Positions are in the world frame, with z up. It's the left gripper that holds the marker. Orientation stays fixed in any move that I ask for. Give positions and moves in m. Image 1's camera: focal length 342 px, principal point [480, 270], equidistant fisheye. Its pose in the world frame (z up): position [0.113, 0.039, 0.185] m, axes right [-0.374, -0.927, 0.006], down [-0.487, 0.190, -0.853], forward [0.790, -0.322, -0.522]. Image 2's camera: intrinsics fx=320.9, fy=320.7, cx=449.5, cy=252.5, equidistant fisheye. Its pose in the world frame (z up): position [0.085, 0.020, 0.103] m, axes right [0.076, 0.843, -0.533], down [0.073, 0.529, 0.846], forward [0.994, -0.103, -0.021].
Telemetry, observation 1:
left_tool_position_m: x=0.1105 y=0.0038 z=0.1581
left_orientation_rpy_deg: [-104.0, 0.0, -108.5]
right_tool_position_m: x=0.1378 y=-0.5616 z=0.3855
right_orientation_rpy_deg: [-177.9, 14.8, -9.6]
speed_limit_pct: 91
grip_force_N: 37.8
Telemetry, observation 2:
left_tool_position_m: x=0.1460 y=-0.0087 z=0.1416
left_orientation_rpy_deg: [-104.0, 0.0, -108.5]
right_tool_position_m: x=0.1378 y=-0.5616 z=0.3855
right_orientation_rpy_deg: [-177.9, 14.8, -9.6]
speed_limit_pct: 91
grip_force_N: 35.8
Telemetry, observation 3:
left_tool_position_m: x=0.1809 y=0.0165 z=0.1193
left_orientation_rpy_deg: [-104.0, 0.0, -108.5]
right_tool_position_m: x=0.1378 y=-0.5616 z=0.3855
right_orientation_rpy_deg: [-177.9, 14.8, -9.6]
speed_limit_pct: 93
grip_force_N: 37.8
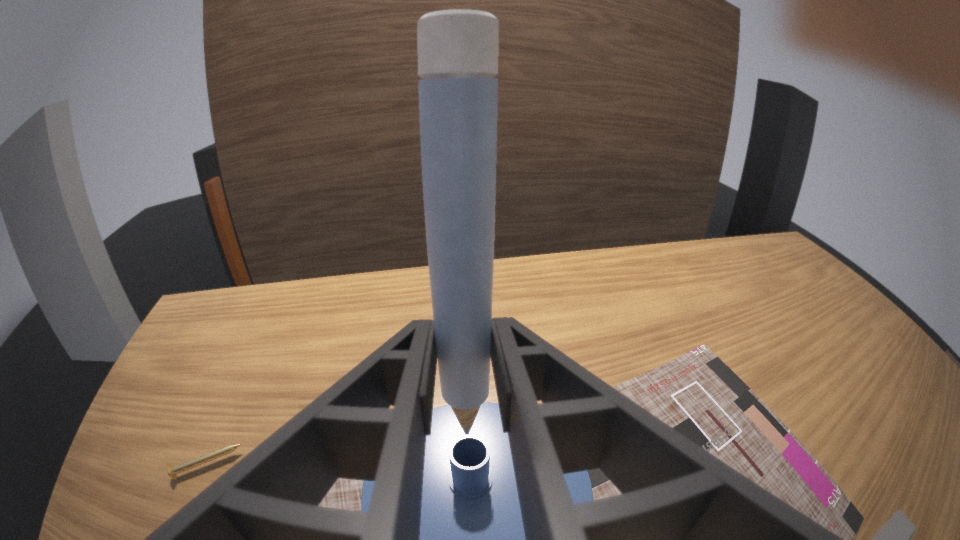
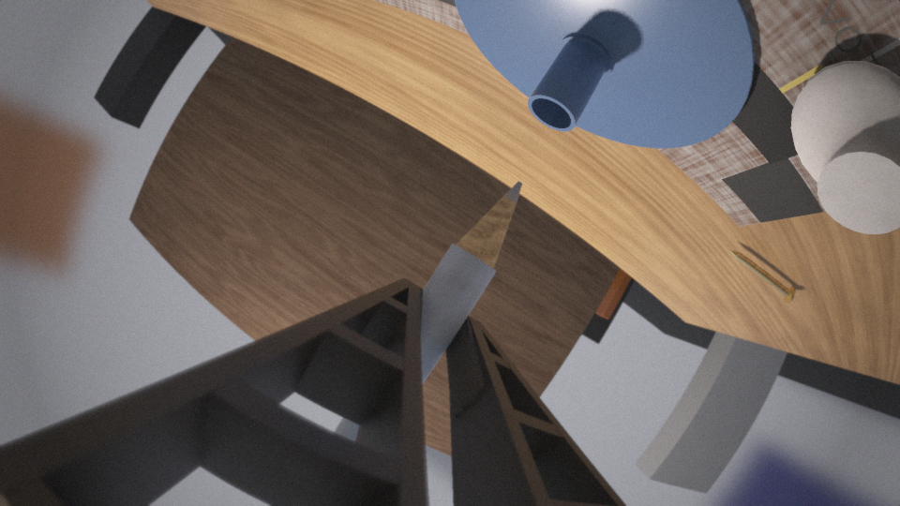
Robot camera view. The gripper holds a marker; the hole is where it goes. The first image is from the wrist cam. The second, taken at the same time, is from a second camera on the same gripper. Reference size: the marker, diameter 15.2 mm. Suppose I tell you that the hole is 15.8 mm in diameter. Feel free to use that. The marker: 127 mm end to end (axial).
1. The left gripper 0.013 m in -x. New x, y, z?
x=0.1679 y=0.0165 z=0.1193
